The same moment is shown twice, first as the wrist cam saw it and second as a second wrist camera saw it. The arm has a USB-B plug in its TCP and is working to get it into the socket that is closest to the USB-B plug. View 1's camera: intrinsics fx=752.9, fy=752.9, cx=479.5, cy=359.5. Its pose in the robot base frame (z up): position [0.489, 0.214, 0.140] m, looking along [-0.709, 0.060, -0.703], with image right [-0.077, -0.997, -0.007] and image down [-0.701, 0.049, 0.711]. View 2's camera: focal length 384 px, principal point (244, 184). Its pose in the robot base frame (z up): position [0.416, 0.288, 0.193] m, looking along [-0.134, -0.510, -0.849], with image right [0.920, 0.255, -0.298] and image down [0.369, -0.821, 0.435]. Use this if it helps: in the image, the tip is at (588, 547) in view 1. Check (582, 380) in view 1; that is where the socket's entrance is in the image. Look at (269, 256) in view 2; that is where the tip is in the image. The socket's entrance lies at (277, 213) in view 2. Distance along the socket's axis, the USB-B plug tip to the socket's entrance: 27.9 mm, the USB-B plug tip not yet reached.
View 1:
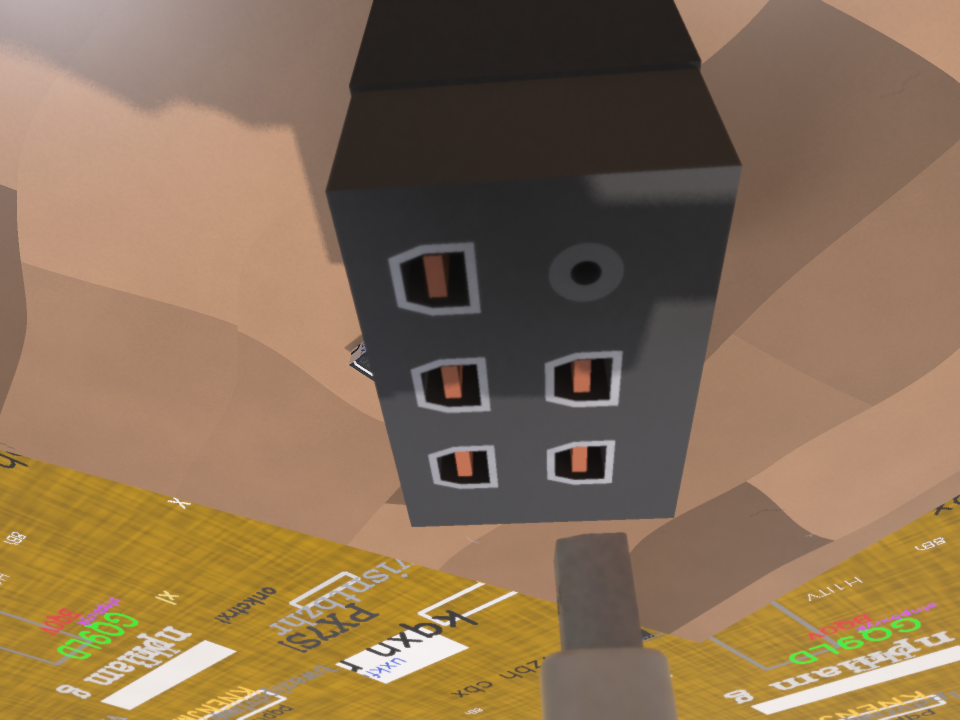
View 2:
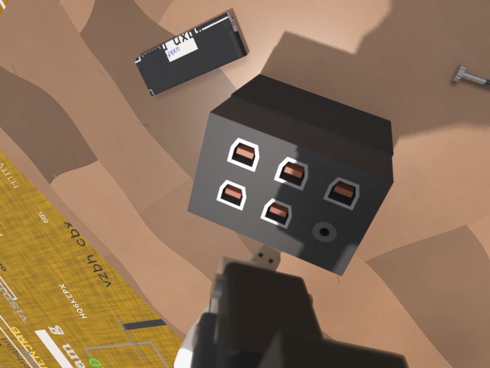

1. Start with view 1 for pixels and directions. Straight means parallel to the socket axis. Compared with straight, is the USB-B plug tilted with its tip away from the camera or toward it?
It's tilted with its tip toward the camera.
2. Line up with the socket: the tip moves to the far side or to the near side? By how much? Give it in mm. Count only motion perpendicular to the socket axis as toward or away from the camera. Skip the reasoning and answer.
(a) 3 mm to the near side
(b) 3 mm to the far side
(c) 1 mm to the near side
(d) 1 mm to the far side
b
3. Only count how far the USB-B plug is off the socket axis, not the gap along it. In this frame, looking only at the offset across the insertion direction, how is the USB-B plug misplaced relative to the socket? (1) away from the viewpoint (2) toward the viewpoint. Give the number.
2
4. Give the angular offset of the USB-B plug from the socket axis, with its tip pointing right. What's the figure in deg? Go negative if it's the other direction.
-0.5
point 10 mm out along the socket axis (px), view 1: (589, 437)
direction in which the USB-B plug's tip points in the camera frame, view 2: [0.43, -0.40, 0.81]
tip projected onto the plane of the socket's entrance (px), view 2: (287, 212)
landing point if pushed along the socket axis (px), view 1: (568, 364)
